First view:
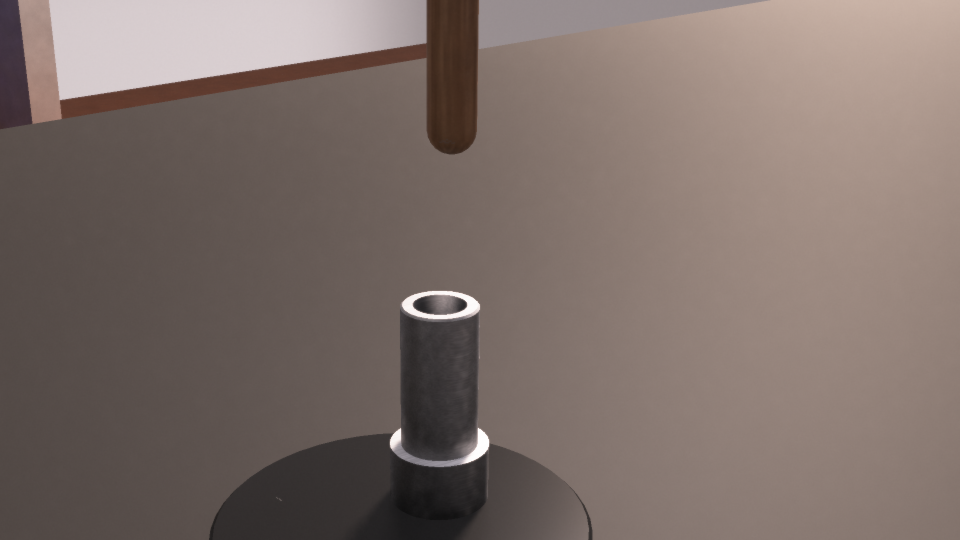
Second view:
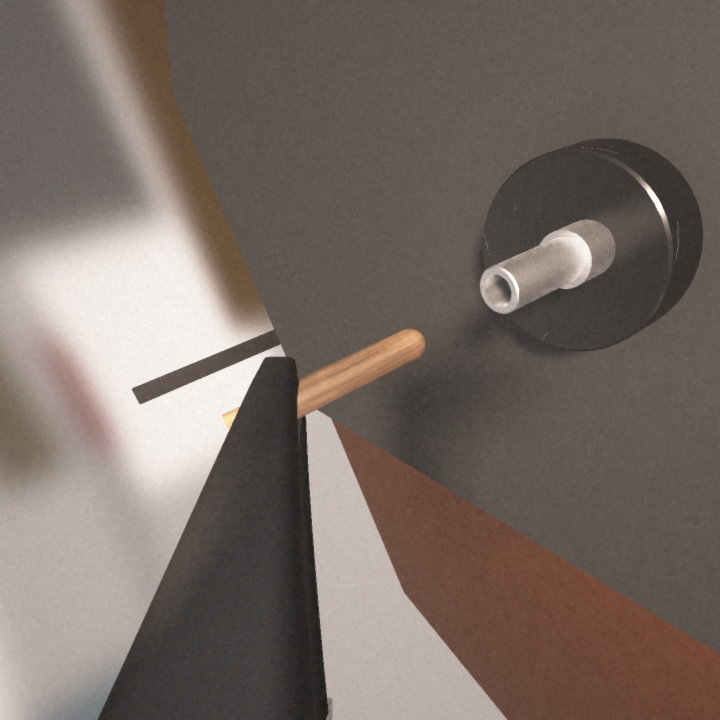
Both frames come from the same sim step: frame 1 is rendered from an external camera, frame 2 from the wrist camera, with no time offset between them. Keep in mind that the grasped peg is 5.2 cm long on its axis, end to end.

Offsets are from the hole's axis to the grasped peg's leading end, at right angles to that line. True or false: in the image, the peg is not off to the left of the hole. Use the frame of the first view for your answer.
True
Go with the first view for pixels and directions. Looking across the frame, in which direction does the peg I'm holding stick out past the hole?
To the right.
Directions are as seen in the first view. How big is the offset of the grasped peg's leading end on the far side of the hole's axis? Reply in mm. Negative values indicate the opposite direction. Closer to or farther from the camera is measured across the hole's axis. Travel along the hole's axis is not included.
-2.2
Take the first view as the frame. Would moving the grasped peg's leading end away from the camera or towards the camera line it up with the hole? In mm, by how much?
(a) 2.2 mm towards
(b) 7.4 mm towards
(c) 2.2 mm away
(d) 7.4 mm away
c
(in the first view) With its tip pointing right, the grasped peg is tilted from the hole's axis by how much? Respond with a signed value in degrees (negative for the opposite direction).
0
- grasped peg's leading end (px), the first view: (451, 153)
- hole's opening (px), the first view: (440, 304)
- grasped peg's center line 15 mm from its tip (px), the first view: (452, 61)
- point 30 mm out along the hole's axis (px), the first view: (440, 134)
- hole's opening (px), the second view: (497, 291)
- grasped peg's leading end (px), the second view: (422, 338)
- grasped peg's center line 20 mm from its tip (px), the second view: (356, 370)
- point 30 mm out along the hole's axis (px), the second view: (411, 332)
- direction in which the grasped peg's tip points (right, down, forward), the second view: [0.85, -0.41, 0.32]
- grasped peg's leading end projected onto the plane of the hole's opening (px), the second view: (499, 300)
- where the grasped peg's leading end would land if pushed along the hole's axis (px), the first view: (450, 309)
